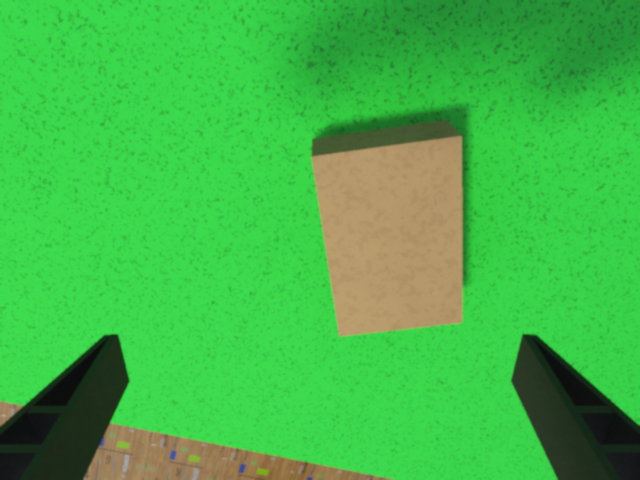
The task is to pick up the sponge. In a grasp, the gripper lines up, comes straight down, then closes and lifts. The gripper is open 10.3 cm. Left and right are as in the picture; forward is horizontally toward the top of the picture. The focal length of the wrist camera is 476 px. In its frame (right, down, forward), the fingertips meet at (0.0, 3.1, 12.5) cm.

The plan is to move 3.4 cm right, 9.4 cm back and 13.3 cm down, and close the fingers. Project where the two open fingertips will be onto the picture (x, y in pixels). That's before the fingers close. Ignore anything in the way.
(290, 326) and (461, 326)

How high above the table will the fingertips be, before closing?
1.6 cm

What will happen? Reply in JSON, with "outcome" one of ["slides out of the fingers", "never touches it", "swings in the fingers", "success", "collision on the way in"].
{"outcome": "slides out of the fingers"}

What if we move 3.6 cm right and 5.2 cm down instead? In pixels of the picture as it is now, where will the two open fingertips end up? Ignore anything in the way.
(278, 258) and (564, 258)

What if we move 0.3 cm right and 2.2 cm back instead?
(149, 418) and (511, 418)

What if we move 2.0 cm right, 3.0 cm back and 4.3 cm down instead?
(235, 341) and (512, 341)

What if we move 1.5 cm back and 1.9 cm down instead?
(155, 352) and (484, 352)

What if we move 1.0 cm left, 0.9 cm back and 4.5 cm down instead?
(147, 291) and (438, 291)

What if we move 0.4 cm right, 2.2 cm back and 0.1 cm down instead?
(153, 414) and (514, 414)

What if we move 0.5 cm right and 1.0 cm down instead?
(153, 334) and (520, 334)
